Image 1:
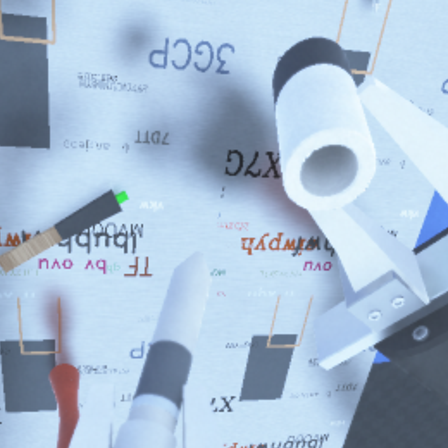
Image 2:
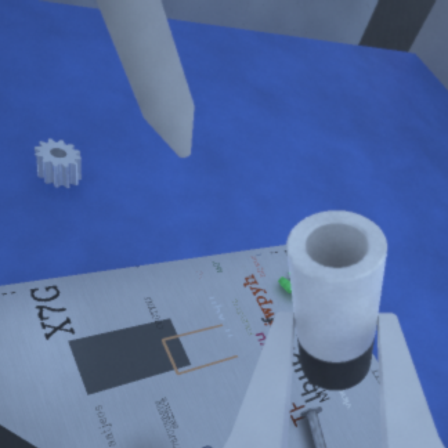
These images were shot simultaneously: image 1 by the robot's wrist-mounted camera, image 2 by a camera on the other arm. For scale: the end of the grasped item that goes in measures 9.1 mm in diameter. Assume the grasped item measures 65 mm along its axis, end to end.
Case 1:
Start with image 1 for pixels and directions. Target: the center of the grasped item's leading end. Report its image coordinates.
(198, 255)
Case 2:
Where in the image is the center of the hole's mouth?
(328, 173)
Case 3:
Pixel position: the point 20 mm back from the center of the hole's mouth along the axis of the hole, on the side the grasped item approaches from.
(340, 229)
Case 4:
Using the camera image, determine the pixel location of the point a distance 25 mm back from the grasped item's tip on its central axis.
(177, 331)
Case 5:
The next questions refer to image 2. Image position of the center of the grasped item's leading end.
(184, 154)
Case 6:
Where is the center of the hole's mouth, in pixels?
(336, 242)
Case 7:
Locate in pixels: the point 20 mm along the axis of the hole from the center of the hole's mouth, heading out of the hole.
(337, 152)
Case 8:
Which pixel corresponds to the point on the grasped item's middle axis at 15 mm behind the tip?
(153, 69)
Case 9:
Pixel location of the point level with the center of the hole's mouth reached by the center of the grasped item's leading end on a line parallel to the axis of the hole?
(198, 201)
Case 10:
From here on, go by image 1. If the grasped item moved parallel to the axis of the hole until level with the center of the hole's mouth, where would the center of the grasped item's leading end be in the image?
(199, 226)
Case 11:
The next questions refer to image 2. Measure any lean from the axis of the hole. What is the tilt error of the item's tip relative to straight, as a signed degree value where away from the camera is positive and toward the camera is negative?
-8°
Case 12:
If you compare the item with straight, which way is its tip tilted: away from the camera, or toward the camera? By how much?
Toward the camera, 8 degrees
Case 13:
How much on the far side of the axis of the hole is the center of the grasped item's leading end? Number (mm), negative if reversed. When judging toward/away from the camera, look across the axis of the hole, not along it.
18.0
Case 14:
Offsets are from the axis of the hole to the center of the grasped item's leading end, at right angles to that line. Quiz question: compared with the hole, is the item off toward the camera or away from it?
Away from it
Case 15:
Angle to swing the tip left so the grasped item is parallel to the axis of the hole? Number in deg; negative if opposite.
4
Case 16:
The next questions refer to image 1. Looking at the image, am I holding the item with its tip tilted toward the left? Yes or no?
No
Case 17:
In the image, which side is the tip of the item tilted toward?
Right
